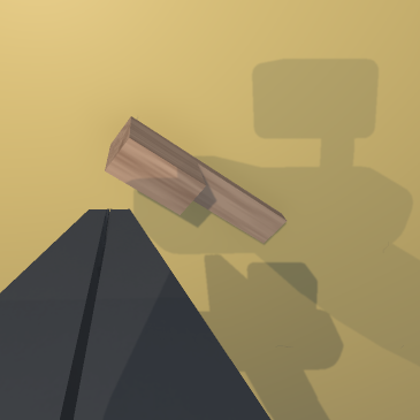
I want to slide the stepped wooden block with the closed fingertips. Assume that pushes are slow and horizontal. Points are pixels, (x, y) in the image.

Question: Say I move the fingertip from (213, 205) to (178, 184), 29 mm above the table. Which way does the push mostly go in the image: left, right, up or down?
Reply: left

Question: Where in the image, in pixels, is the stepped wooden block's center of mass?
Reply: (177, 175)

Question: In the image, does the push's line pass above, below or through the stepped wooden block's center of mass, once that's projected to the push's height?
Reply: Through it

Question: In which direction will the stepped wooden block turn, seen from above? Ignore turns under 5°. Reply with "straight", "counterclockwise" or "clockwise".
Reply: straight
